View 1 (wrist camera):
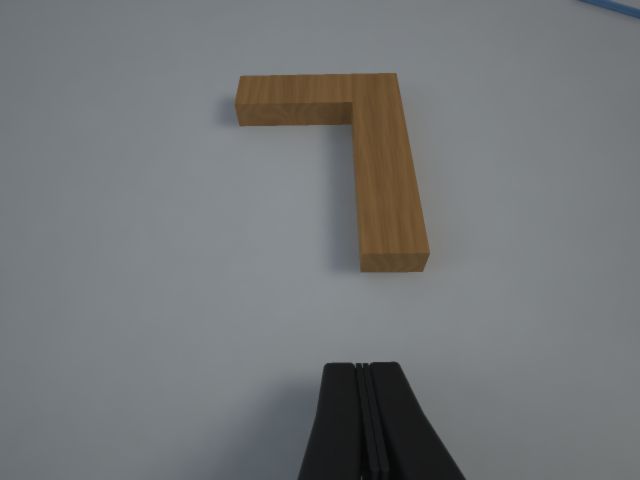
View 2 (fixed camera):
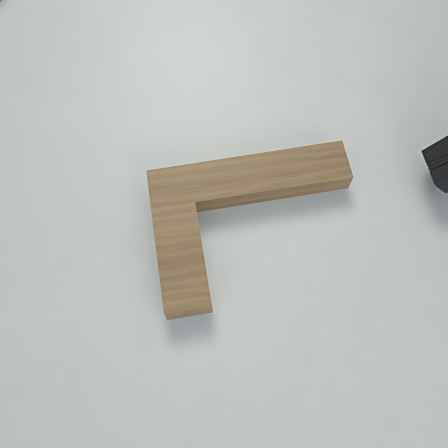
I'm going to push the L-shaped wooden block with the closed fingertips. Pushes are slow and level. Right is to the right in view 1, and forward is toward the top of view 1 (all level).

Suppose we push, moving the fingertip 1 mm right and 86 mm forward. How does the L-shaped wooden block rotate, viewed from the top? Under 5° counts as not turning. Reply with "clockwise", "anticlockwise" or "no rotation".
no rotation

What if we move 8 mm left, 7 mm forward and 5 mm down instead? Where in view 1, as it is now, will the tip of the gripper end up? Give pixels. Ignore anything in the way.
[333, 373]

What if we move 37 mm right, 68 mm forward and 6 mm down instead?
[439, 222]
